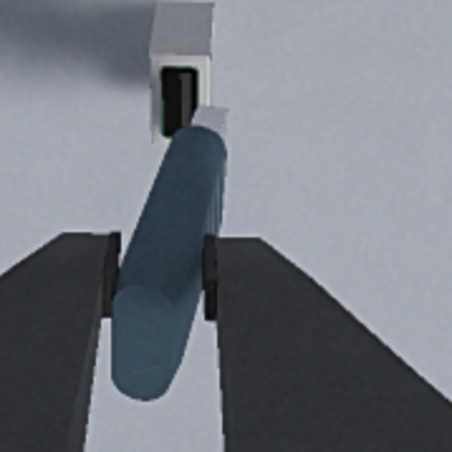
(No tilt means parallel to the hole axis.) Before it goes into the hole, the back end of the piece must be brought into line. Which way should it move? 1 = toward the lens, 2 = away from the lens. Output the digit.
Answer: 2
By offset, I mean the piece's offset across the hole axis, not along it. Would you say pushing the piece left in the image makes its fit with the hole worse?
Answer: No
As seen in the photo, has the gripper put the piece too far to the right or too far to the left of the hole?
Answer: It has put it too far to the right.
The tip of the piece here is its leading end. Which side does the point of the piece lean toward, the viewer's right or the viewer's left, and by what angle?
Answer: The viewer's right, 7°
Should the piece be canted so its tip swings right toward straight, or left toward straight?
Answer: Left
